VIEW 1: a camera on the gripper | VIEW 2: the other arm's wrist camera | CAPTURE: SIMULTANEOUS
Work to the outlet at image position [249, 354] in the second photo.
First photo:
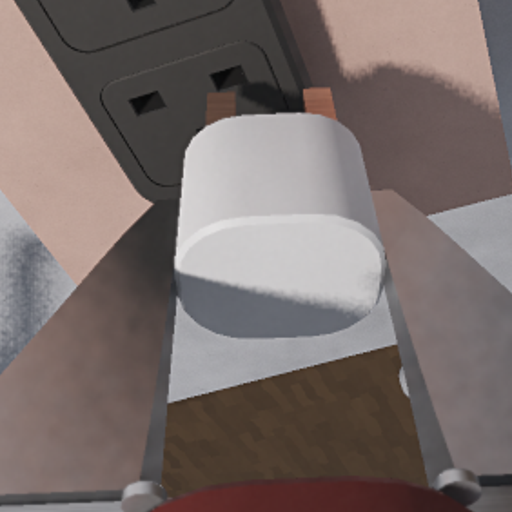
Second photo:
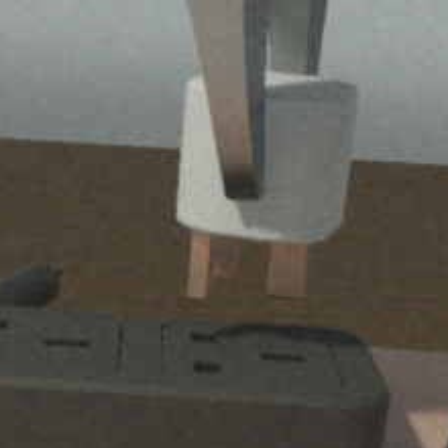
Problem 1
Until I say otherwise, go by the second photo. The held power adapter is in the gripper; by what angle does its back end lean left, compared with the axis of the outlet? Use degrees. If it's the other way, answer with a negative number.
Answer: 0
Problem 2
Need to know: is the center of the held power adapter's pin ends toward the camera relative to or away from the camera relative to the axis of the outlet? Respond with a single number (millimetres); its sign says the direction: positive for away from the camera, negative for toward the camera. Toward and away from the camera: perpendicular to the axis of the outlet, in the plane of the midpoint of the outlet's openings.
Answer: 17.5
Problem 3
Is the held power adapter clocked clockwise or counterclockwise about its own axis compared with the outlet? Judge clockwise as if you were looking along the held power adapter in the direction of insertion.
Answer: clockwise
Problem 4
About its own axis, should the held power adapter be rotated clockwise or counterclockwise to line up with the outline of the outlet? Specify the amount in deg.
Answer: 18 degrees counterclockwise
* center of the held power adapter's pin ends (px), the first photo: [269, 127]
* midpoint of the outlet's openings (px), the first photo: [202, 119]
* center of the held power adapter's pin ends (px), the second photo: [253, 291]
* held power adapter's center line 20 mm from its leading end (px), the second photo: [262, 201]
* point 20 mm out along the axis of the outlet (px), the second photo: [258, 263]
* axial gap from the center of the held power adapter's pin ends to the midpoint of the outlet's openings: 9.4 mm
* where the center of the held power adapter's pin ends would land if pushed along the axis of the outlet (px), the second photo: [248, 332]
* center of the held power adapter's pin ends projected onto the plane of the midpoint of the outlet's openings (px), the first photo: [268, 103]
